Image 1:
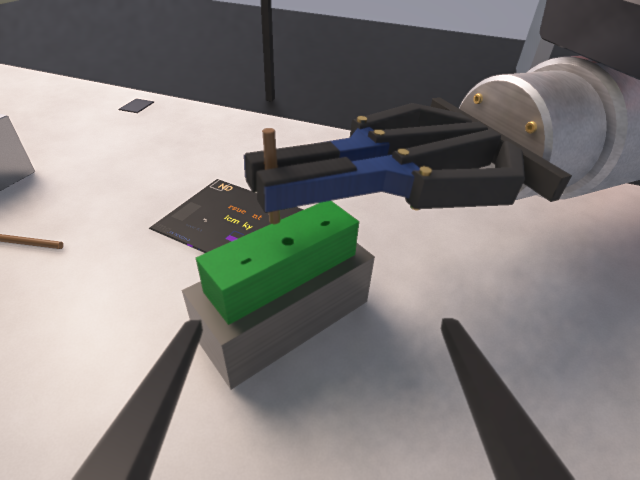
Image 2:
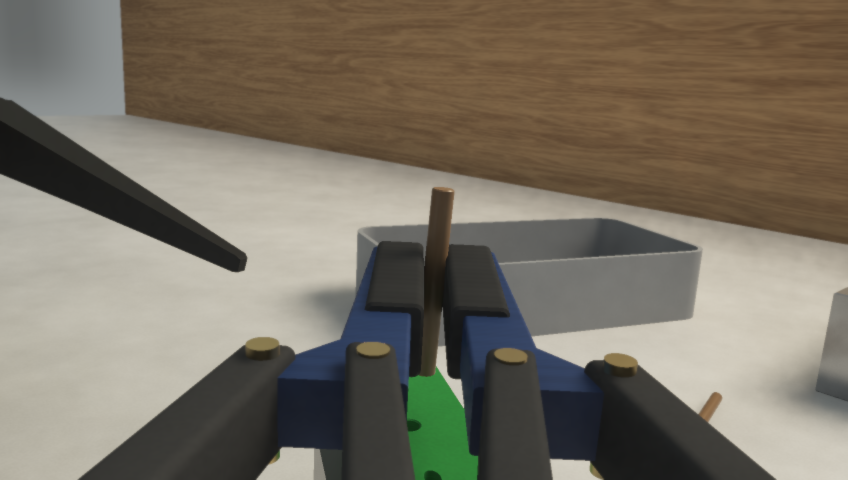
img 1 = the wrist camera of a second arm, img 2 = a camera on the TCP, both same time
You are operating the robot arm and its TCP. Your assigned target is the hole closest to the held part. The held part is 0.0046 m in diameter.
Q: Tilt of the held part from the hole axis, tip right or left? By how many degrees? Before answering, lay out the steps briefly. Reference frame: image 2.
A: Tip at (424, 372)
30 mm back along its center line: (438, 236)
If it were straight, that would be at (431, 236)
The difference has a component of 6.8 px right
At about 4.9 px/mm, that's 6.8 / 4.9 = 1.4 mm
Its rear end leans asin(1.4 / 30) = 3° that way, so its tip points left
=> Left, 3 degrees
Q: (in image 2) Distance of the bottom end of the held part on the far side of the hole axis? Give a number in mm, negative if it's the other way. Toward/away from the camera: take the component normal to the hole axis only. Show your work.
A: Image 2: tip at (424, 372), hole at (407, 424)
Image 1: tip at (274, 221), hole at (288, 241)
Let g be the gap along the axis, d the offset away from image 2's camera, and s the offset to the right in image 2
s ≈ 2.9 mm
In image 2 it looks 11.0 mm out along the axis: 0.89 g + 0.46 d = 11.0
In image 1 it looks -5.3 mm across the axis (right is positive): -0.94 d - 0.34 s = -5.3
Solving: g = 10.0 mm, d = 4.6 mm
=> 4.6
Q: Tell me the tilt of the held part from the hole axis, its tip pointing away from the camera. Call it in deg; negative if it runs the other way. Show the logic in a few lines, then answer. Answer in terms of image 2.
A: If it were straight, the held part would be seen about 67° from end-on
It's seen about 67° from end-on
Its rear end leans 67 - 67 = 0°
=> 0
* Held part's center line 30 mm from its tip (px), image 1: (270, 155)
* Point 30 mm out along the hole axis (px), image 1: (286, 182)
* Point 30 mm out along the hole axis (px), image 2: (414, 288)
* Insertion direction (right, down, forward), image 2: [-0.05, 0.97, 0.24]
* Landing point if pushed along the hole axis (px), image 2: (422, 415)
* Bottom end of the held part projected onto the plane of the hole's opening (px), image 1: (275, 239)
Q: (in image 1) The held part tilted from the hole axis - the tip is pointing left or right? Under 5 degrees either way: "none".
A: none
